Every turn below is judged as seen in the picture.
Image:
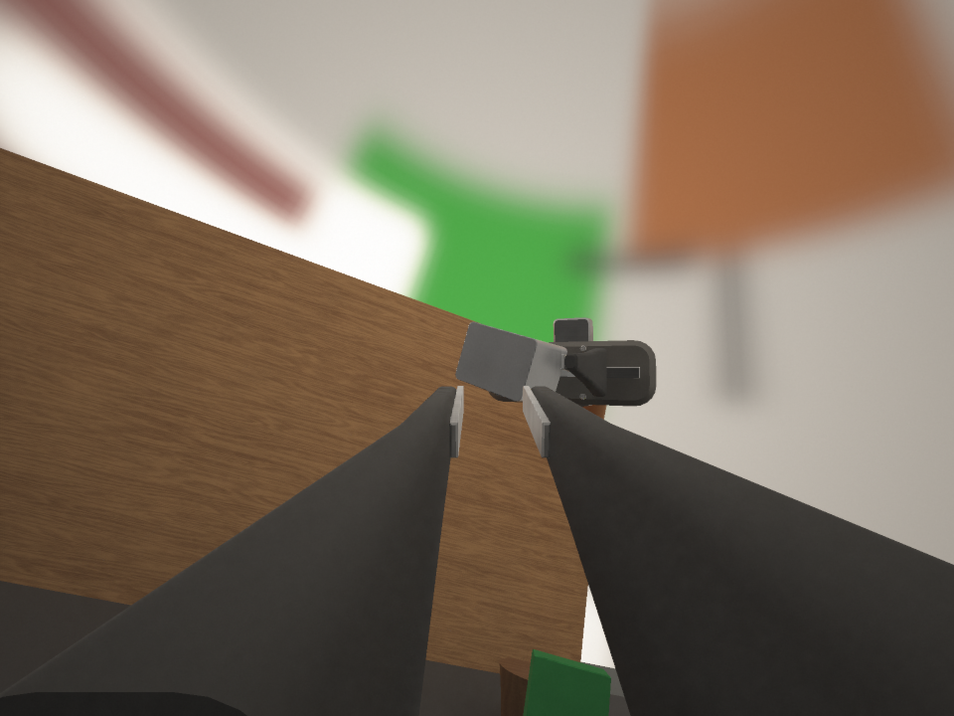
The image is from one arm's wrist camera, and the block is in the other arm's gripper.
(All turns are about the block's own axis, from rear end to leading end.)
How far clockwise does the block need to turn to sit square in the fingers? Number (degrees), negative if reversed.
-17.0
